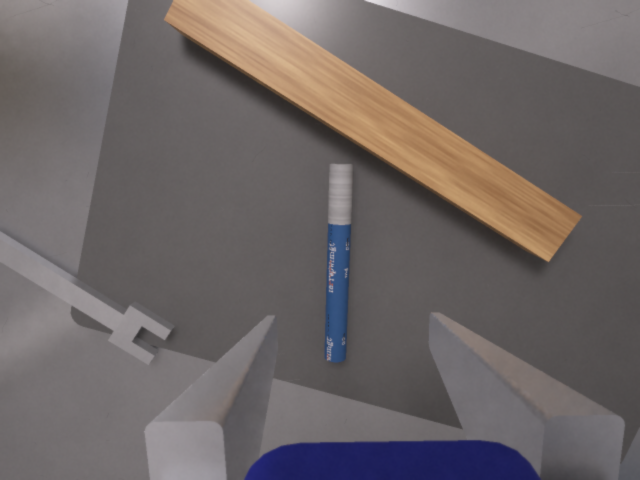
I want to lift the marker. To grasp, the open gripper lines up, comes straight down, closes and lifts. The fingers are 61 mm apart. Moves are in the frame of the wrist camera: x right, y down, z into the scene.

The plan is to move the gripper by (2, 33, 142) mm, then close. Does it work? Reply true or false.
true

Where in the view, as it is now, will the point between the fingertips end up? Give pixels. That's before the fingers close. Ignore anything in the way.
(340, 334)

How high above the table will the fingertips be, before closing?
7 mm

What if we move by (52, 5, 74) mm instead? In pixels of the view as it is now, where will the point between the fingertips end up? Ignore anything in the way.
(433, 312)

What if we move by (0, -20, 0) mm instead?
(353, 280)

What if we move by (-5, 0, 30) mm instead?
(337, 317)

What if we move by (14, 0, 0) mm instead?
(386, 331)
